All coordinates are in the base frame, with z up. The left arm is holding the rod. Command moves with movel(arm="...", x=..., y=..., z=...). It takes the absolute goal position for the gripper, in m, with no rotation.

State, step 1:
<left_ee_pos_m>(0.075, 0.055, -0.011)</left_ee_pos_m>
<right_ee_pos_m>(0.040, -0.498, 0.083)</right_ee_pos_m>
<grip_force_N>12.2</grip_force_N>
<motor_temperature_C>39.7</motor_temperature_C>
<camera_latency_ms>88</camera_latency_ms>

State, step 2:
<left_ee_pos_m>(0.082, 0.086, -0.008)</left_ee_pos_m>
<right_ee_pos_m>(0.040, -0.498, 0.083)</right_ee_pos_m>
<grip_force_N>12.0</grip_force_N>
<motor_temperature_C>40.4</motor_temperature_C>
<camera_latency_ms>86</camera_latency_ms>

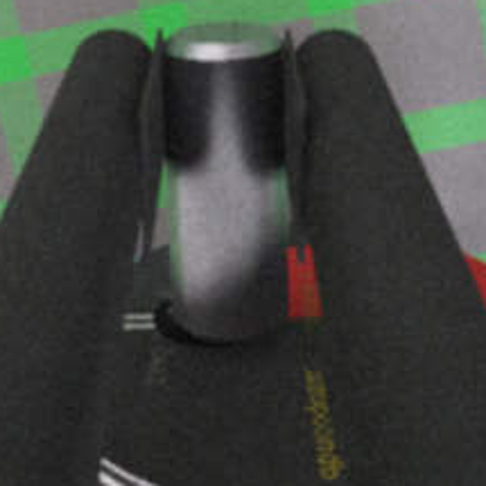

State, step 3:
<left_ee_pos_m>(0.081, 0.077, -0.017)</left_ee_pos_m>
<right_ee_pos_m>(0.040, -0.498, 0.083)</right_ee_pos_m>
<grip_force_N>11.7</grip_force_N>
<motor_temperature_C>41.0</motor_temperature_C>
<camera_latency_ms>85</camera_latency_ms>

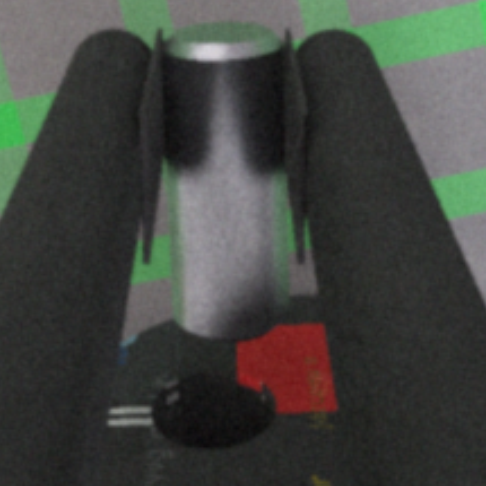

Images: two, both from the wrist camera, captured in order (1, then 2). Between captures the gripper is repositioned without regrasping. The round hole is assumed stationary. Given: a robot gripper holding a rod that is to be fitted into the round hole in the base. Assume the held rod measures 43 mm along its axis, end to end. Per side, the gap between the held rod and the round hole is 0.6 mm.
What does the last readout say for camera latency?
85 ms
